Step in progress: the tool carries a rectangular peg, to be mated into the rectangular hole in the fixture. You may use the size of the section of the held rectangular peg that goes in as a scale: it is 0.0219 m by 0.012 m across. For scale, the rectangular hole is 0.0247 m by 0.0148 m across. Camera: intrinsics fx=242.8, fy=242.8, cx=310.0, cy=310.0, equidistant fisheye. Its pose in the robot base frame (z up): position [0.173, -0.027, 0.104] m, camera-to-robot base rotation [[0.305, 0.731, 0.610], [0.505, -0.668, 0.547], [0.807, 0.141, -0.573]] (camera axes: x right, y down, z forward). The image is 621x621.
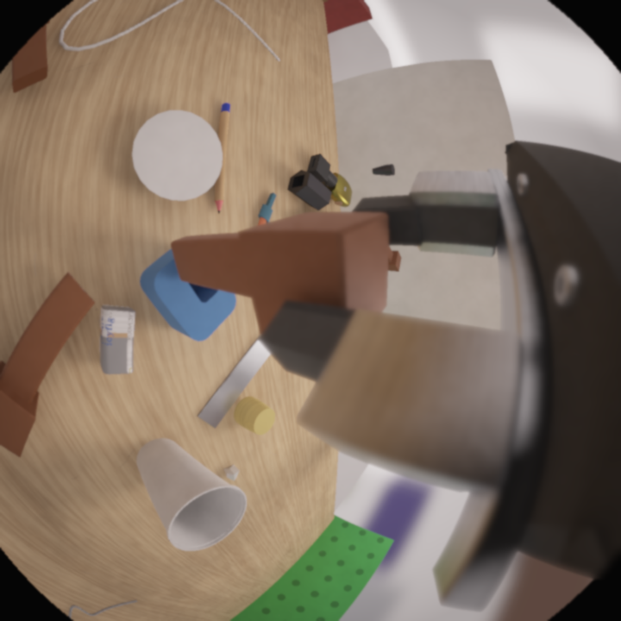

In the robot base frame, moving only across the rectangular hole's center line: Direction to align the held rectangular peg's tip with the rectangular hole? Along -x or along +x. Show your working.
Move toward the bottom of the picture ≈ 11.4 mm, along [0.79, -0.62, 0.00]
Move to the far side ≈ 12.7 mm, along [0.62, 0.79, 0.00]
x: 11.4 × 0.79 + 12.7 × 0.62 = 16.9 mm
Answer: +x
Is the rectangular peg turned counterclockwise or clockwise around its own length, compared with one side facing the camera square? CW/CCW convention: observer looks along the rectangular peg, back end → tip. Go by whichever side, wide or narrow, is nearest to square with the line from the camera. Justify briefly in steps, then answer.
Across its tip, its midline runs from [180, 238] to [190, 278]
Square to the camera, that would run from [187, 237] to [183, 279]
So it's rolled about 23° counterclockwise
Answer: counterclockwise
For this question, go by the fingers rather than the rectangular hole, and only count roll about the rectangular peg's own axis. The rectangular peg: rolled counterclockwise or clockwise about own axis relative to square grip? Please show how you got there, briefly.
Across its tip, its midline runs from [180, 238] to [190, 278]
Square in the fingers, that would run from [173, 242] to [196, 273]
So it's rolled about 22° clockwise
Answer: clockwise
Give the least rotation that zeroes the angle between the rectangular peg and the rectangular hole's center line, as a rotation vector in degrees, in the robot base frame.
[0, -4, 0]
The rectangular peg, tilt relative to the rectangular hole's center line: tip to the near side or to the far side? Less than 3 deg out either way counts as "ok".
ok
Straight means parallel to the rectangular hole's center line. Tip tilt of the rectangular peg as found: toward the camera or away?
As found, the tip is tilted 2° toward the camera.
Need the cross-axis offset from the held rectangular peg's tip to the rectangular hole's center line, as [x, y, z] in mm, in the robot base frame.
[16.9, 3.0, 0.0]
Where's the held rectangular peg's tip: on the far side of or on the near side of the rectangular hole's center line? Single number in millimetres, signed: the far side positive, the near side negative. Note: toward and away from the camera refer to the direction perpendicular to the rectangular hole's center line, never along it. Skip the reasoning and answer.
-12.7
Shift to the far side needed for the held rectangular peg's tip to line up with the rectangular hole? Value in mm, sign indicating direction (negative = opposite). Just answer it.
12.7
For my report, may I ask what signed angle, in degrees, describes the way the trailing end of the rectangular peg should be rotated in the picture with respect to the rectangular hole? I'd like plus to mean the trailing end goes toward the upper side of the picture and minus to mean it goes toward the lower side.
+3°
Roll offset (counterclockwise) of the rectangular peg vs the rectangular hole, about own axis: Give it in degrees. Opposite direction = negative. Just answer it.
-16
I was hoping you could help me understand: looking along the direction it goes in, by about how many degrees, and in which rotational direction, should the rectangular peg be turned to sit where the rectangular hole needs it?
16° counterclockwise
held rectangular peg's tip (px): [185, 258]
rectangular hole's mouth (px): [201, 280]
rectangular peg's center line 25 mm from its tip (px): [210, 260]
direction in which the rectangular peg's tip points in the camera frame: [-0.83, -0.20, 0.53]
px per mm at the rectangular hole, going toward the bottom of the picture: 1.8
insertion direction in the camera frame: [-0.81, -0.14, 0.57]
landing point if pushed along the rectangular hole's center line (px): [182, 258]
